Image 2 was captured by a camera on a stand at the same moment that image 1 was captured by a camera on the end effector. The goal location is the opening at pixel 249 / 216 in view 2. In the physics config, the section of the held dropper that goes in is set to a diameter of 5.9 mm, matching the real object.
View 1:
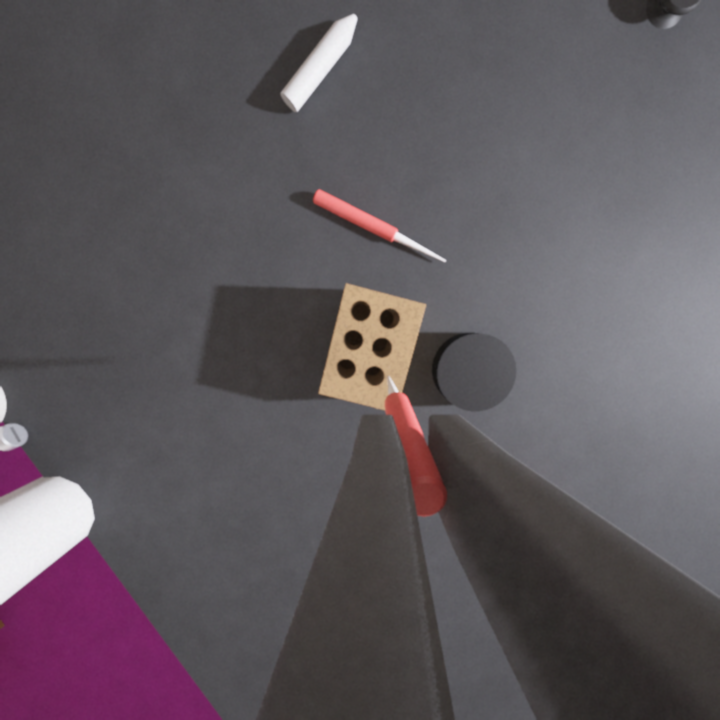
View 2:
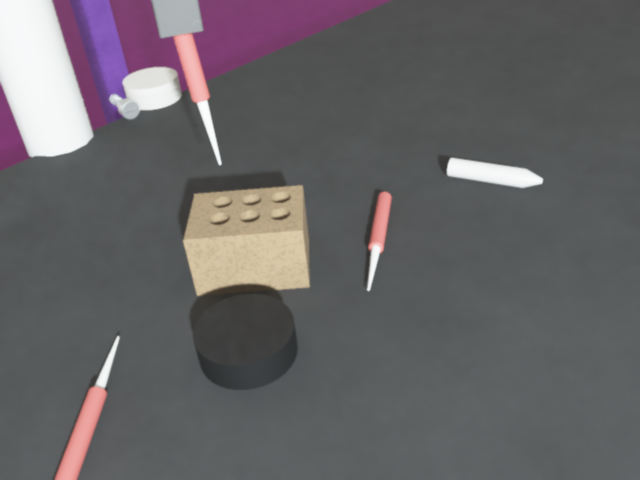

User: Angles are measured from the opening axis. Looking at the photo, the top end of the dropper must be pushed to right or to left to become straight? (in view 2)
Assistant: right
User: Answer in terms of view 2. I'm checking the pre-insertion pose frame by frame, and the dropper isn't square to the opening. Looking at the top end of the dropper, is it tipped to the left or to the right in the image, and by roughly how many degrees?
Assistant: To the left, about 4°
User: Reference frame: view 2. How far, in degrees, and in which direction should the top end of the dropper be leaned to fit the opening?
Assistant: 4° to the right
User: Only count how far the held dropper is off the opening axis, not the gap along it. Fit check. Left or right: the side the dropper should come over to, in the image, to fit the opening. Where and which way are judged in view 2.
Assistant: Right
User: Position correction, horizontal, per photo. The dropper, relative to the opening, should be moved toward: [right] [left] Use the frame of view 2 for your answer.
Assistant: Right
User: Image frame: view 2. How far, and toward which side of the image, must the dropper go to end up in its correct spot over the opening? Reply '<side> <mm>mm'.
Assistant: right 12mm
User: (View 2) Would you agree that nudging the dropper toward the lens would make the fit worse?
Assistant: Yes
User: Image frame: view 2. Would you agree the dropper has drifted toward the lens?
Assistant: Yes
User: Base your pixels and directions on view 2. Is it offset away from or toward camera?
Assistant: Toward
